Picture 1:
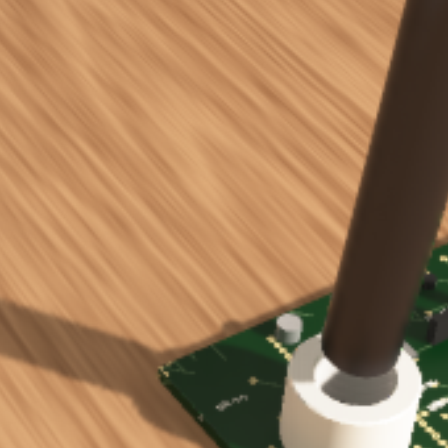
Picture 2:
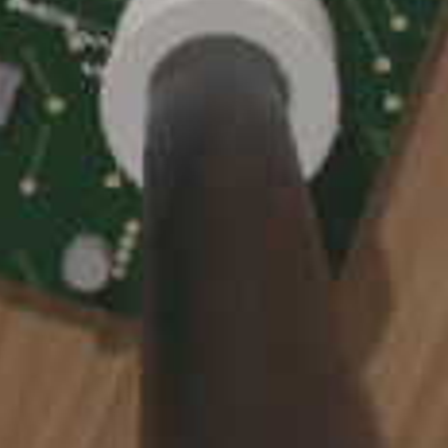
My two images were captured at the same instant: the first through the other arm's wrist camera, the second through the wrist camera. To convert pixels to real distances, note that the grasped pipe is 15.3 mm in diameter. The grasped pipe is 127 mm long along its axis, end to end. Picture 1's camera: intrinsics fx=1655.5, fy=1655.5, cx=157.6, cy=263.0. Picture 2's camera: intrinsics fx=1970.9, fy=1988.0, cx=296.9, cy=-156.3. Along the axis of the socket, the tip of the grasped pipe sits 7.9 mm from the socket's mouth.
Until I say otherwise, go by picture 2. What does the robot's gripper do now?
Tilt the grasped pipe's tail end 3 degrees to the left and 6 degrees away from the viewer, pivoting on its tip. Then guide it straight in.
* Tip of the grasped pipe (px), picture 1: [360, 346]
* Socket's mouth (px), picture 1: [354, 374]
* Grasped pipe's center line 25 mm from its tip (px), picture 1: [385, 258]
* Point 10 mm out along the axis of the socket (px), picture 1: [361, 337]
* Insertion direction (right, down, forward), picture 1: [-0.05, 0.75, 0.66]
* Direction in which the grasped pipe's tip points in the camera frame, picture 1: [-0.09, 0.67, 0.74]
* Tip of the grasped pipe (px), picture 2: [217, 132]
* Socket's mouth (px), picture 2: [219, 107]
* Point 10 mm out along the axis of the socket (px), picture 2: [215, 140]
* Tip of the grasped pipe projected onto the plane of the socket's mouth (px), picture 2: [220, 106]
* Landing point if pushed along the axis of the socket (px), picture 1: [355, 375]
